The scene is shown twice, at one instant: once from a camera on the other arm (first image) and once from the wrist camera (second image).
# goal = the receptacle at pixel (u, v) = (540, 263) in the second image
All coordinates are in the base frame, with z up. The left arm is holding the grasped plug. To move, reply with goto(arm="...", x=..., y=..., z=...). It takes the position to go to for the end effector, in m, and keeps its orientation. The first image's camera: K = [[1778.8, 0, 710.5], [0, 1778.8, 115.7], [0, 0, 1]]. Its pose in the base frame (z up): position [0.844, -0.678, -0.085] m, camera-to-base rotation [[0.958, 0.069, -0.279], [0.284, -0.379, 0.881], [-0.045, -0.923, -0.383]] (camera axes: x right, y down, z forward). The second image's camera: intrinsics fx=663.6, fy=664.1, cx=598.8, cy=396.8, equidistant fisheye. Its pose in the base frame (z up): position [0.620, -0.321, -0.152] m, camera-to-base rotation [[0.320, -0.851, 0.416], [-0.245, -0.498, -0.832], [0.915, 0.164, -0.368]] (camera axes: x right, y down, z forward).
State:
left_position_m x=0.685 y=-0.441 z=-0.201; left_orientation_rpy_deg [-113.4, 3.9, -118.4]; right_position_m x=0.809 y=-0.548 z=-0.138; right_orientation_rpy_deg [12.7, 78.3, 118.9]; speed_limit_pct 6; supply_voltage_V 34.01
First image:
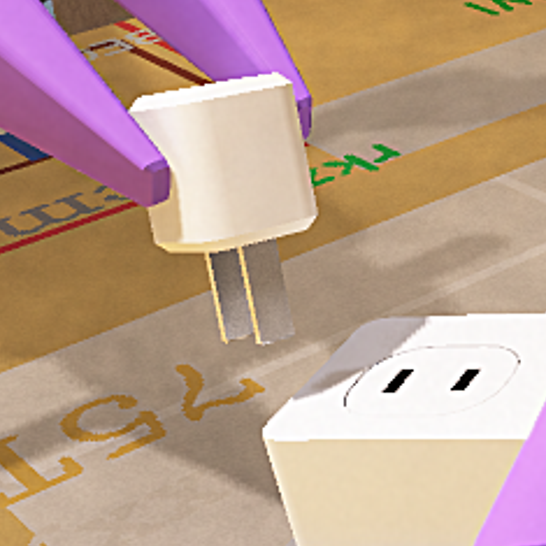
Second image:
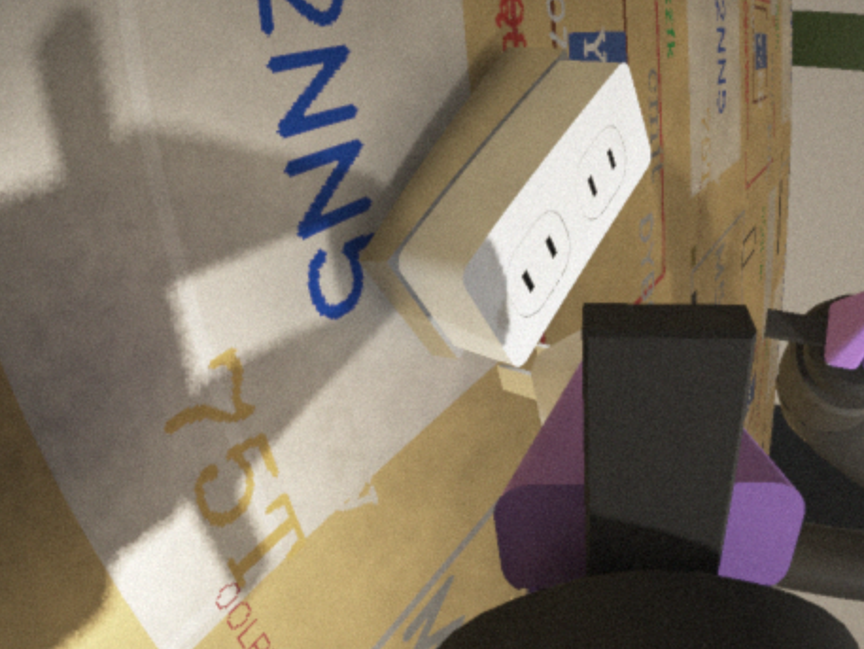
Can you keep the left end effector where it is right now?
goto(arm="left", x=0.685, y=-0.441, z=-0.201)
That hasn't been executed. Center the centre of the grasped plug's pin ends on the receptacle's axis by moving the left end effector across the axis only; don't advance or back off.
goto(arm="left", x=0.714, y=-0.438, z=-0.197)
